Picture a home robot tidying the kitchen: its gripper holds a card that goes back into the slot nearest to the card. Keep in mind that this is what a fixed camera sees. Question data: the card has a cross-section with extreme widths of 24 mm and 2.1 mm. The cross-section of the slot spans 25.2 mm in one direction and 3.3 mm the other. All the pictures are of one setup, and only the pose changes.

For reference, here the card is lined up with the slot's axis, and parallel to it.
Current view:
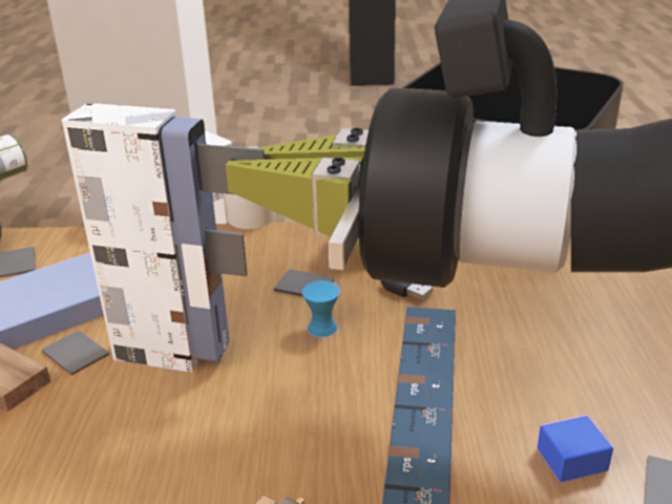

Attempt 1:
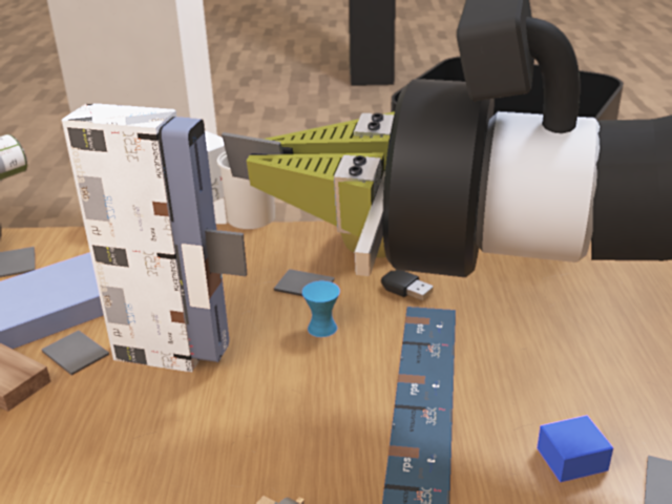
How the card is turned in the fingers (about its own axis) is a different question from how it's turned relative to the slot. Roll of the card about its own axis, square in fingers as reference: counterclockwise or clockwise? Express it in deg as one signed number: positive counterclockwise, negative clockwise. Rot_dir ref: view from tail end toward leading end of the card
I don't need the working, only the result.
2

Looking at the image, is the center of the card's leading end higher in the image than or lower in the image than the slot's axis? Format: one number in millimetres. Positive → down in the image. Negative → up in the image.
-7.2

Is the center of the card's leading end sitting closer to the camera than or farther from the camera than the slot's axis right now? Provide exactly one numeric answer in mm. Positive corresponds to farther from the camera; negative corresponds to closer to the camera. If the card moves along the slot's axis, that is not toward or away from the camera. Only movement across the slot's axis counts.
9.9
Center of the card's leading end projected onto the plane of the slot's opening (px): (207, 153)

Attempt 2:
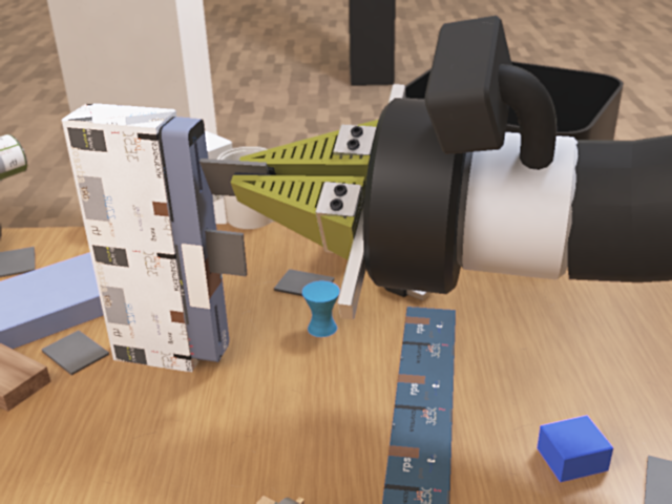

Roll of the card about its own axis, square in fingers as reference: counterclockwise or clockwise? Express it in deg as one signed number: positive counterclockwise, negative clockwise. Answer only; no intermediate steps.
0

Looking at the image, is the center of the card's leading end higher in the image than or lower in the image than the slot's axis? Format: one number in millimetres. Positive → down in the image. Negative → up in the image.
4.1

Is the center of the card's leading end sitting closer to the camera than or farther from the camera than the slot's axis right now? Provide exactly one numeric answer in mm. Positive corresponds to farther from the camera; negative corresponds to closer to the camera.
4.5
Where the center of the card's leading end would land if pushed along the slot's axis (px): (201, 176)

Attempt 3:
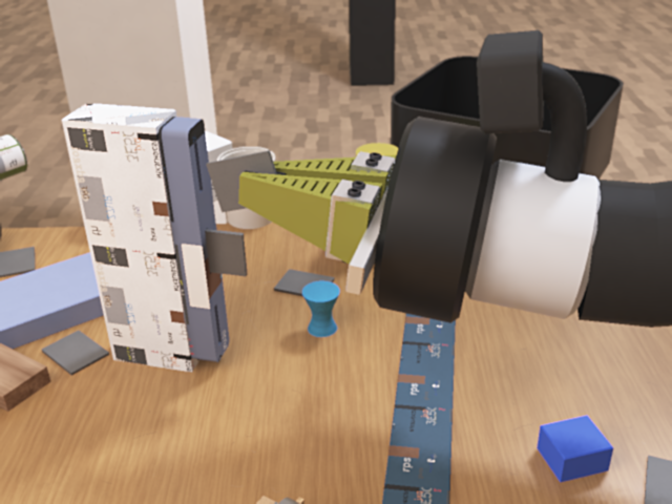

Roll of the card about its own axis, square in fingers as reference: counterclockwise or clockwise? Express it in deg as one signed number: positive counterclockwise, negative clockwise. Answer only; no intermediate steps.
-4

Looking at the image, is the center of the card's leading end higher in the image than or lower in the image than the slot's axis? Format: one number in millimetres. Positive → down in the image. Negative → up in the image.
8.7

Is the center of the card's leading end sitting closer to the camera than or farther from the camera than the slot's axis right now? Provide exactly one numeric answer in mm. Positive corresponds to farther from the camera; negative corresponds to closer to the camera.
-4.7
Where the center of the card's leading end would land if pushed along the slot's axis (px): (192, 185)

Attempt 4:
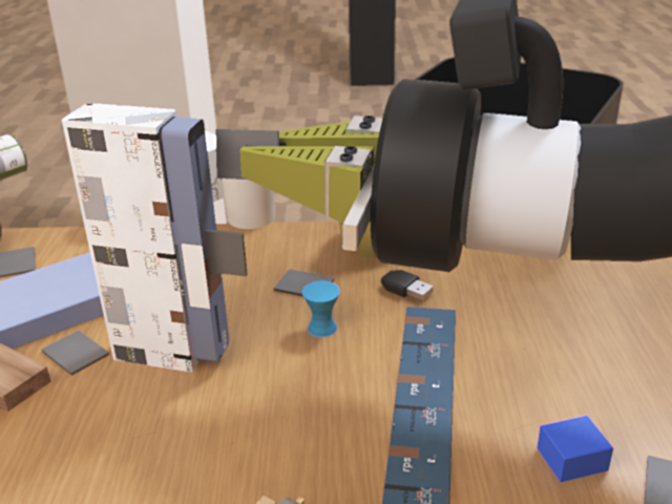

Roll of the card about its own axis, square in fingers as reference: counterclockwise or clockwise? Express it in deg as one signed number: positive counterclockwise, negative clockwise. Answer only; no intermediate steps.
-17

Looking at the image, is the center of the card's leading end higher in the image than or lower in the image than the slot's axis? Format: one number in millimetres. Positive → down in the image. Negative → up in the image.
-7.4

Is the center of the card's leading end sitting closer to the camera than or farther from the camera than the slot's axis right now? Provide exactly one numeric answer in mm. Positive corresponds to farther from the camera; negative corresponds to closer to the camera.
14.9
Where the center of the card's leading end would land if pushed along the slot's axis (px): (211, 153)

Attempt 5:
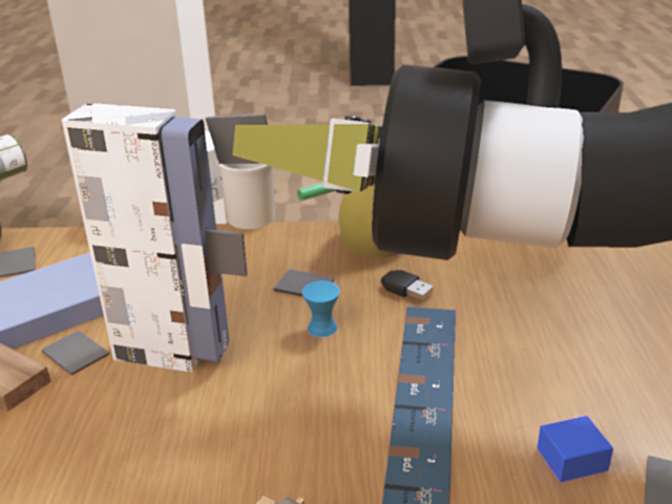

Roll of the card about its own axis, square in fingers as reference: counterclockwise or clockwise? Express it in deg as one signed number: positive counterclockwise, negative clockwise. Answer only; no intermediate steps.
24

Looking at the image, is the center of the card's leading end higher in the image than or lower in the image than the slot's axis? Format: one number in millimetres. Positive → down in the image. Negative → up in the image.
-13.2

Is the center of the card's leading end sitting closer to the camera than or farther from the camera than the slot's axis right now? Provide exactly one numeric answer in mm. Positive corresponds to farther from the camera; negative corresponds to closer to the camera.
9.4
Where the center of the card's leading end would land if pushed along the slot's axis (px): (208, 140)

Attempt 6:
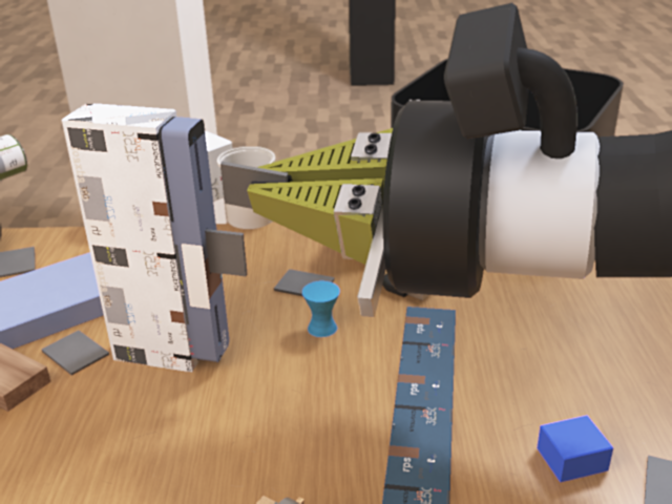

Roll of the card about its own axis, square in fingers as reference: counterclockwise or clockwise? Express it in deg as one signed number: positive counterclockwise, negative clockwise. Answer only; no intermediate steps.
-4

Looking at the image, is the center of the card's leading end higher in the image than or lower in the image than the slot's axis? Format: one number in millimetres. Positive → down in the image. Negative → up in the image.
6.0

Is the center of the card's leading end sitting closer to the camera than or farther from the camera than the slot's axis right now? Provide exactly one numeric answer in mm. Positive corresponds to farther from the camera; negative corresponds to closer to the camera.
3.1
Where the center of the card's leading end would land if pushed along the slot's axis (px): (200, 180)

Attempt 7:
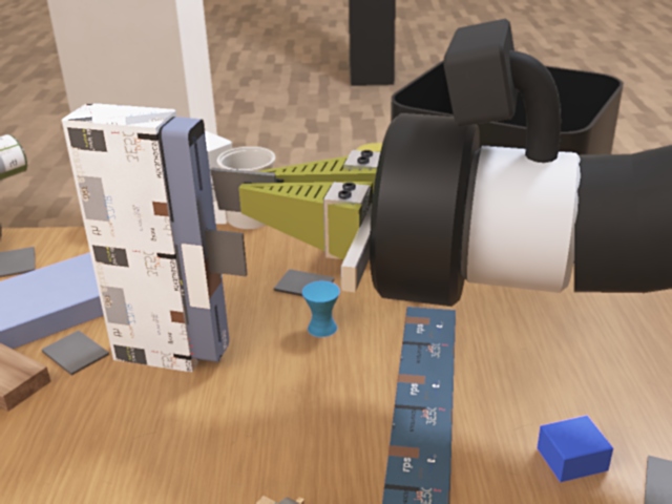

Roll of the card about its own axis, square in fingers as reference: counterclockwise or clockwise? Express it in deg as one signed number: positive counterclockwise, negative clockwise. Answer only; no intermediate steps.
10

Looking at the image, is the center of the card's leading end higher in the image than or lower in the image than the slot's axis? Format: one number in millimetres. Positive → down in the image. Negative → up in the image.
9.5

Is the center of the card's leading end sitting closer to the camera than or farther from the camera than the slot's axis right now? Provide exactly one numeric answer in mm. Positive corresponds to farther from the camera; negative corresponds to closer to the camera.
11.5
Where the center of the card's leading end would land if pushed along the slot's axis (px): (206, 188)
